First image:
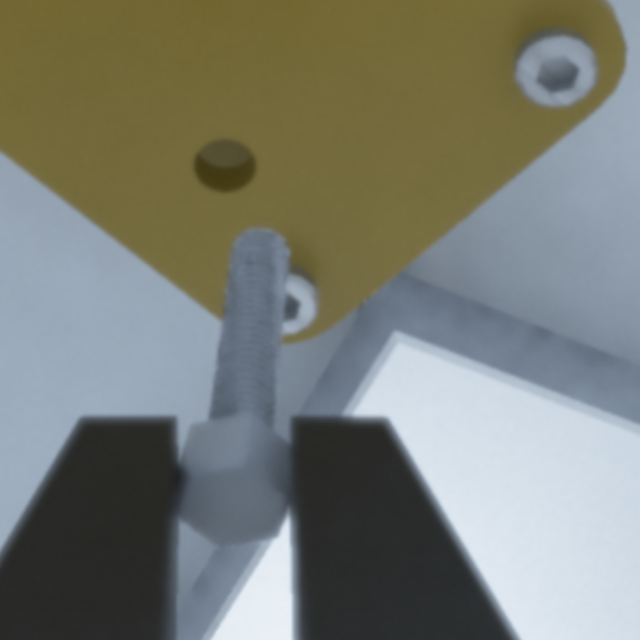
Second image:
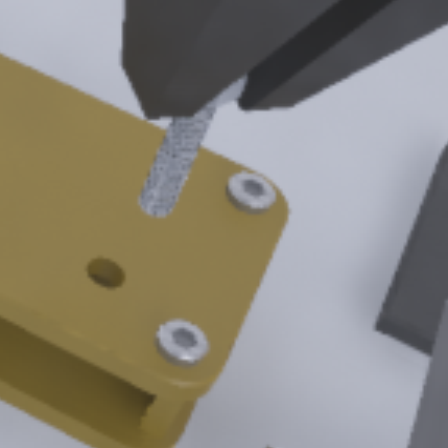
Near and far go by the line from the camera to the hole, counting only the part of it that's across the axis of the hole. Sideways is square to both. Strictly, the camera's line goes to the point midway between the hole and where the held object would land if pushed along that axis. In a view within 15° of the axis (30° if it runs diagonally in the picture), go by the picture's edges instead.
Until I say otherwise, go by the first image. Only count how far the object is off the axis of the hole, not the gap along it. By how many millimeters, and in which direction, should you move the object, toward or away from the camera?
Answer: 0.8 mm away from the camera
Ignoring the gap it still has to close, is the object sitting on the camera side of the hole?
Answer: Yes
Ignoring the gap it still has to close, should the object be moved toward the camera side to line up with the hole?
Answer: No
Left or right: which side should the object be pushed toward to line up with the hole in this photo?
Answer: left
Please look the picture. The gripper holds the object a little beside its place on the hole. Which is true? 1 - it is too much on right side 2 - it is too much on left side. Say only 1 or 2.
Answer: 1
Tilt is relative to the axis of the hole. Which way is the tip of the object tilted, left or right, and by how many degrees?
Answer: Right, 4 degrees
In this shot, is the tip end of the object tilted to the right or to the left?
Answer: It's tilted to the right.
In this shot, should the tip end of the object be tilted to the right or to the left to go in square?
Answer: It should be tilted to the left.
